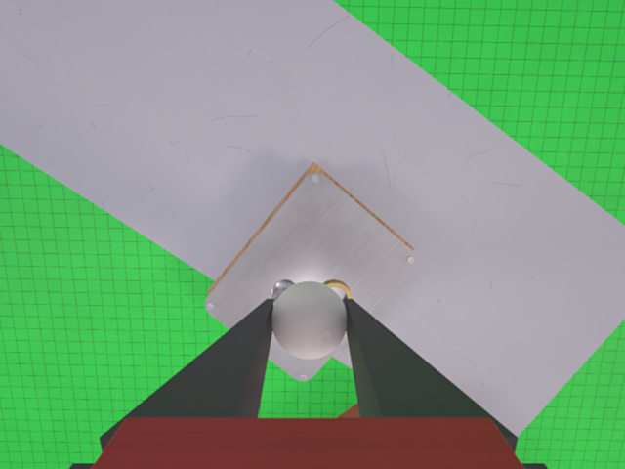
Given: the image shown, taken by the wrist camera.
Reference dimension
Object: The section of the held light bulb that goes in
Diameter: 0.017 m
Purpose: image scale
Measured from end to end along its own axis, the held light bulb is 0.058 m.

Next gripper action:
Tilt the held light bulb's rear end 24° to the left and 3° toward the viewer, pivoting on its leading end. Move the held light bulb 32.1 mm to the right and 11.0 mm away from the viewer. Then push it straight in.
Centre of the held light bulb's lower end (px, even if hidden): [283, 292]
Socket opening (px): [334, 300]
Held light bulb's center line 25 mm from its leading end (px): [299, 308]
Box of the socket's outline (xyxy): [320, 287, 348, 313]
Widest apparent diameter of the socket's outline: 27 px
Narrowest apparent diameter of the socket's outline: 26 px
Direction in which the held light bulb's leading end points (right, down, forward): [-0.40, -0.20, 0.89]
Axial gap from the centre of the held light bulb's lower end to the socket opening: 14.5 mm
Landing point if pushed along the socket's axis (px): [285, 284]
